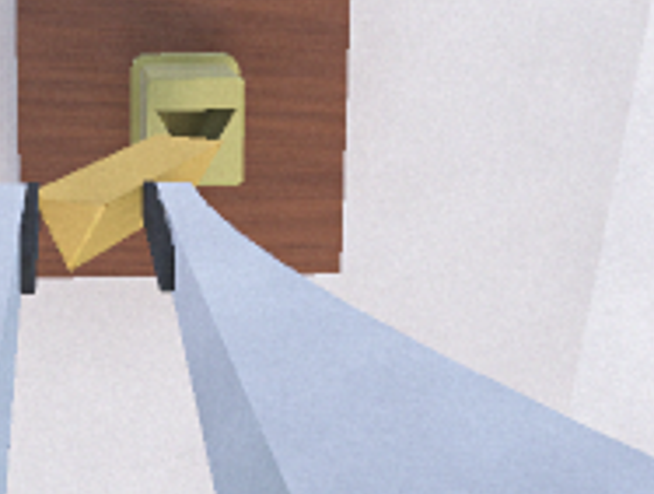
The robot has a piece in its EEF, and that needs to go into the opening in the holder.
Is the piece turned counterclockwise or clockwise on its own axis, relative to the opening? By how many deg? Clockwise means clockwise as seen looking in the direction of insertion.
0°
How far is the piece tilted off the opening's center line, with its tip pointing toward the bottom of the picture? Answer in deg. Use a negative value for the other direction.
-2
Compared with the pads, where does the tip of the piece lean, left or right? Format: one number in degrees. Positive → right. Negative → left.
29
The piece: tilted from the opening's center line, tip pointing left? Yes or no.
No
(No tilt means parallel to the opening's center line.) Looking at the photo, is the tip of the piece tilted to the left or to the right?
To the right.
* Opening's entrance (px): (196, 132)
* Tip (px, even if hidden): (190, 157)
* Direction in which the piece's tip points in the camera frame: [0.45, -0.21, 0.87]
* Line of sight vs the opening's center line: 12°
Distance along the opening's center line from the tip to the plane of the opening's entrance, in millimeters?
Can't tell exactly when looking along the axis: probably 16 to 41 mm. A look from the side would help.
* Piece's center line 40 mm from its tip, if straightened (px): (218, 210)
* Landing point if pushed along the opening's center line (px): (177, 133)
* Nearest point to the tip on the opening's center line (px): (210, 156)
